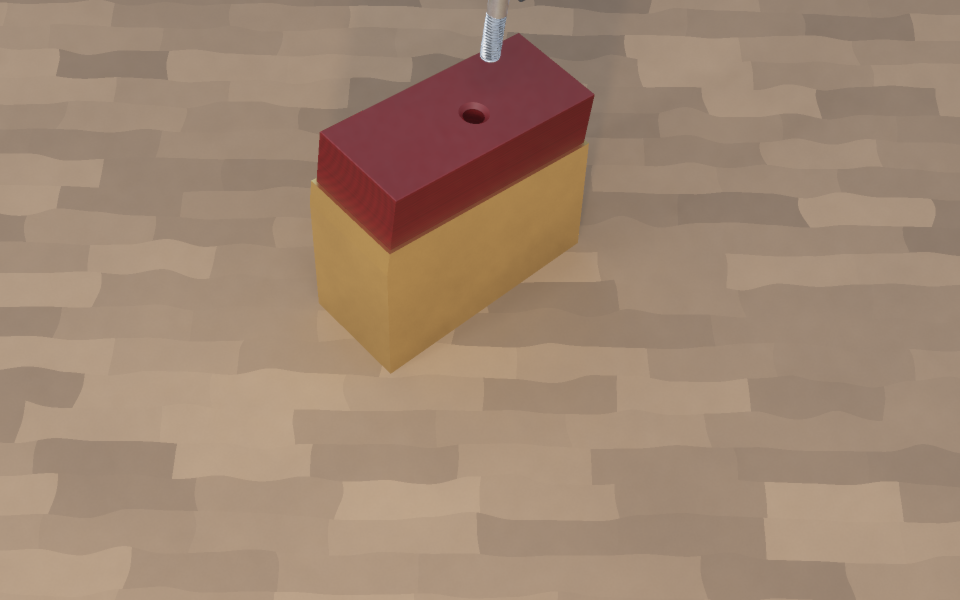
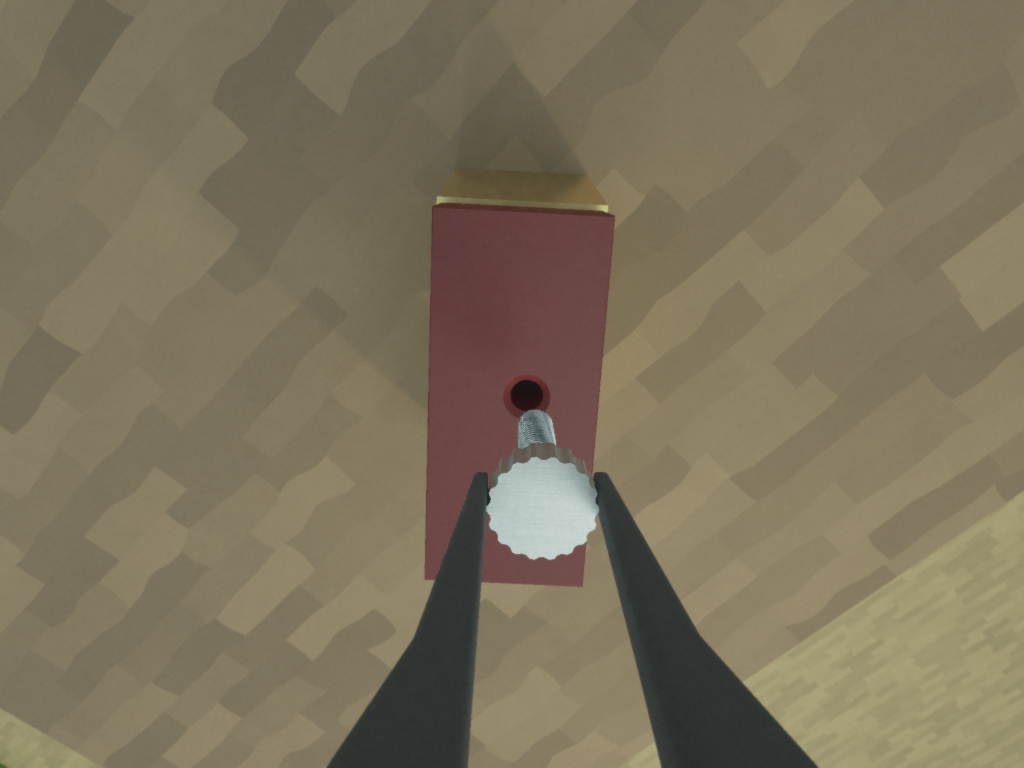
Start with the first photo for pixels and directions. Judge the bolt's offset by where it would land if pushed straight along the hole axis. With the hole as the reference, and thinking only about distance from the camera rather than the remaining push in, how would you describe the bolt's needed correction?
Closer to the camera

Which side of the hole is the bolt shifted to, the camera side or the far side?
The far side, 1 mm.

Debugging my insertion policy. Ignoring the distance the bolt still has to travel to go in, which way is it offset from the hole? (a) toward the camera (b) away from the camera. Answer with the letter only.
b

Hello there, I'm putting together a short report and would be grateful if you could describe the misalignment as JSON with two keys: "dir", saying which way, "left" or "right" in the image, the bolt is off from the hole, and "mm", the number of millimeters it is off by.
{"dir": "right", "mm": 2}

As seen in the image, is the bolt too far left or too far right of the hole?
Too far right
